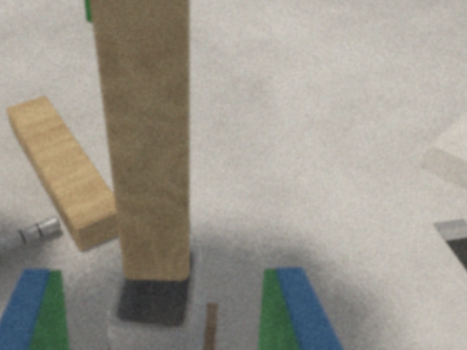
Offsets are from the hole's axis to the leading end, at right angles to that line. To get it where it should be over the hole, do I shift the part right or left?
left
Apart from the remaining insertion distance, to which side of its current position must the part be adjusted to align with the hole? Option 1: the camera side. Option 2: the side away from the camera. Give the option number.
1
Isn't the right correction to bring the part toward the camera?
Yes
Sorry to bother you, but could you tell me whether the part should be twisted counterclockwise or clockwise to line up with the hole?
Clockwise
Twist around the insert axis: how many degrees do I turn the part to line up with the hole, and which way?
6°, clockwise
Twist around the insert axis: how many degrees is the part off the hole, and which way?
6°, counterclockwise
